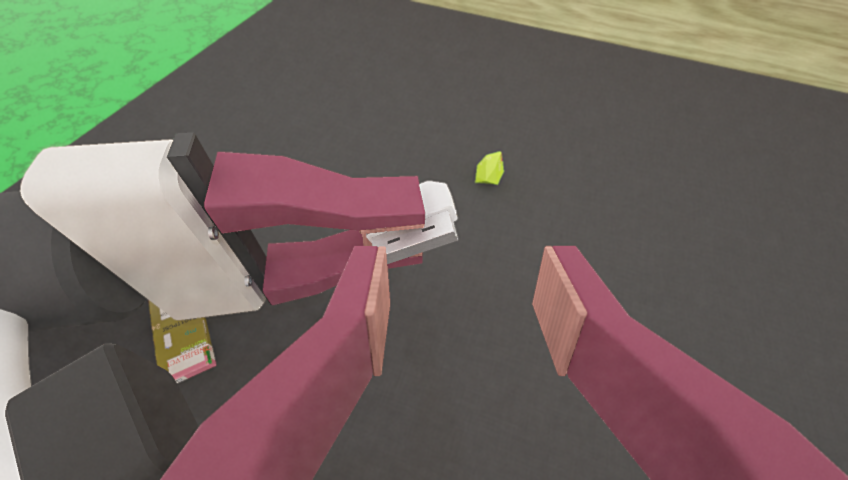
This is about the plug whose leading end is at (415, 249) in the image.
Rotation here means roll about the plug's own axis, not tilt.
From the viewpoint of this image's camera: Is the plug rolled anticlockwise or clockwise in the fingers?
anticlockwise
